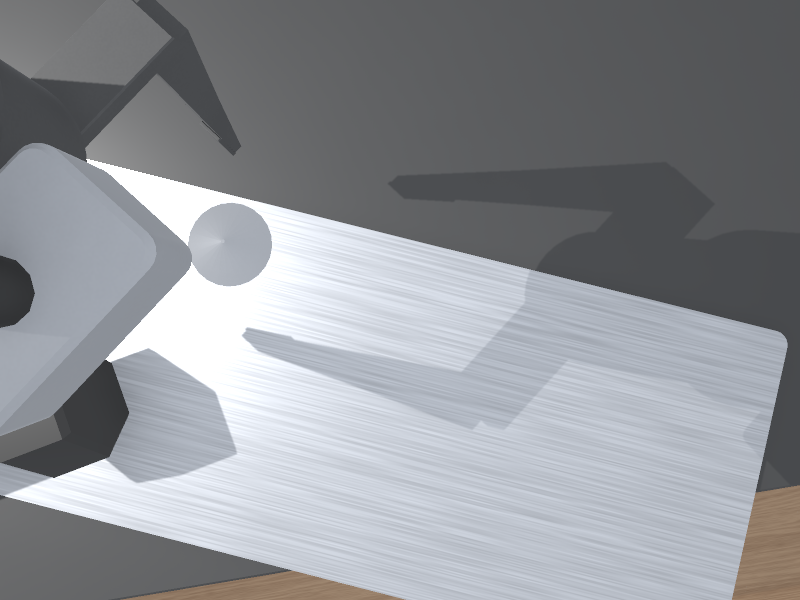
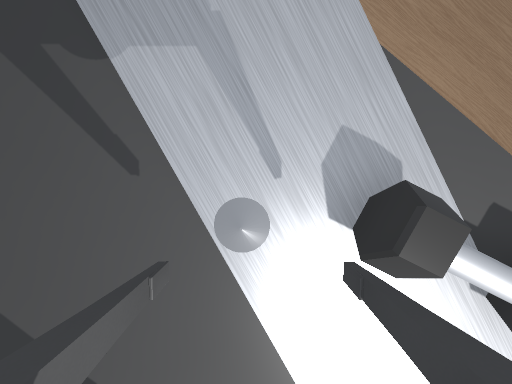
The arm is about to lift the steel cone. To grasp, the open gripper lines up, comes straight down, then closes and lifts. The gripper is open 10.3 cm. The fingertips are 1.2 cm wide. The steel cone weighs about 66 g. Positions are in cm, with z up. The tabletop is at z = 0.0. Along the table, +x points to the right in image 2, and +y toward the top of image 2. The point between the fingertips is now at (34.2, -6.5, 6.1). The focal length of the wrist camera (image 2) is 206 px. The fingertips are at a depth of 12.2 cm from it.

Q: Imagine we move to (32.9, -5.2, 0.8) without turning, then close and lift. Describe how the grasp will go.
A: It slips out of the fingers as they lift.

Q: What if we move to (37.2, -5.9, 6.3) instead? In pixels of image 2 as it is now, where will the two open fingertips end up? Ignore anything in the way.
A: (220, 261) and (397, 262)

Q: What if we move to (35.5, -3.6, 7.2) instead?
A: (184, 226) and (379, 226)
